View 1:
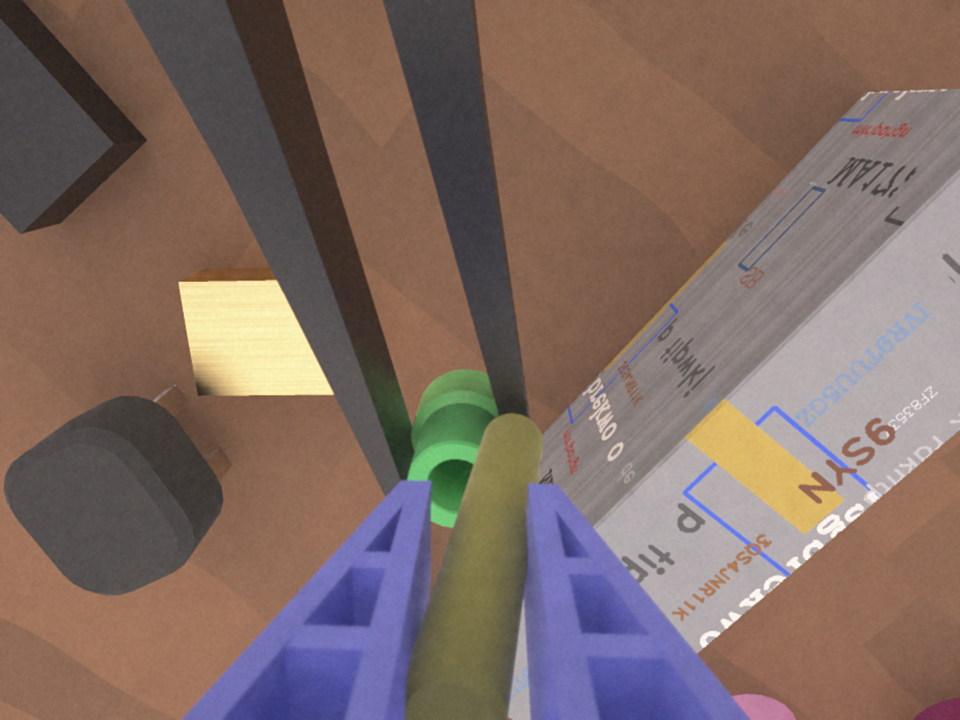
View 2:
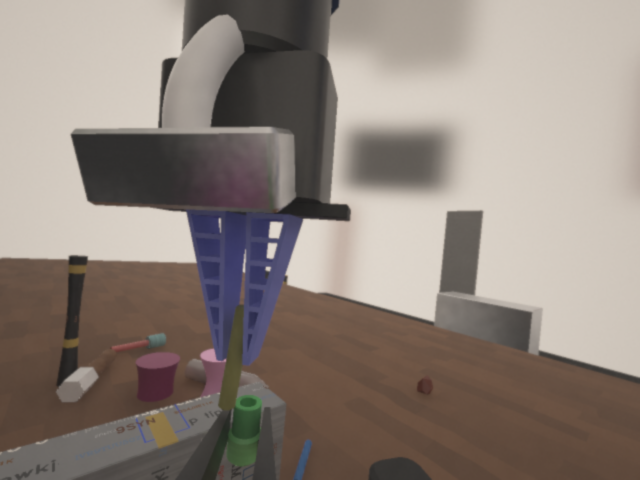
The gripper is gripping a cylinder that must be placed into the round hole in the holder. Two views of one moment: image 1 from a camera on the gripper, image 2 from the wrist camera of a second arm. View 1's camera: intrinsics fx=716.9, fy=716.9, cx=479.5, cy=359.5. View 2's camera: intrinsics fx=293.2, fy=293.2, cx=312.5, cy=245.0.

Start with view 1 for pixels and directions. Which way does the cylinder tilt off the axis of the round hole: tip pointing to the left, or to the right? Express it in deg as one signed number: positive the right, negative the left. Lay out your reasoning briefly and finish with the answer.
Tip at (513, 439)
30 mm back along its center line: (485, 561)
If it were straight, that would be at (515, 566)
The difference has a component of 30.3 px to the left
At about 10.09 px/mm, that's 30.3 / 10.09 = 3.0 mm
Its back end leans asin(3.0 / 30) = 6° that way, so its tip points to the right
Answer: 6
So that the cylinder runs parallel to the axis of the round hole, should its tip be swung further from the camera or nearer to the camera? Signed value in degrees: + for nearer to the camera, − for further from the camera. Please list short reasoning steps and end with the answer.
If it were straight, the cylinder would be seen about 25° from end-on
It's seen about 24° from end-on
Its back end leans 25 - 24 = 1° nearer to the camera, so its tip points further from the camera
Answer: 1
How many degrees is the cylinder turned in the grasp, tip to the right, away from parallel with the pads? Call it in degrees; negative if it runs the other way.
7
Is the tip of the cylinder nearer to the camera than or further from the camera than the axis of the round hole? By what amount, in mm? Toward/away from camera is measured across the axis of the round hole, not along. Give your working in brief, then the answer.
View 1: tip at (513, 439), round hole at (456, 486)
View 2: tip at (226, 406), round hole at (248, 401)
Let g be the gap along the axis, d the offset away from view 1's camera, and s the offset to the right in view 1
s ≈ 7.6 mm
In view 1 it looks -7.5 mm out along the axis: 0.48 g + 0.88 d - 0.07 s = -7.5
In view 2 it looks -1.9 mm out along the axis: 0.86 g + 0.46 d + 0.2 s = -1.9
Solving: g = 0.4 mm, d = -8.1 mm
Answer: Nearer, 8.1 mm
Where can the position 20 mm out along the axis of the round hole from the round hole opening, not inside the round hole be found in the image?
(444, 568)
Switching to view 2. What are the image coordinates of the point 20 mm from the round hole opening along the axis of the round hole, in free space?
(251, 363)
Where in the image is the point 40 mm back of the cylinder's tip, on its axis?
(240, 327)
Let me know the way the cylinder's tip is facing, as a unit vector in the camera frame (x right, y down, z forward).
[-0.19, 0.98, 0.06]
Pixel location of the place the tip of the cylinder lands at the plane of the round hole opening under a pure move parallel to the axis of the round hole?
(226, 407)
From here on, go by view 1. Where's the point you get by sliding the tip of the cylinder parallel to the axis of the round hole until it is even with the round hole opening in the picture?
(513, 437)
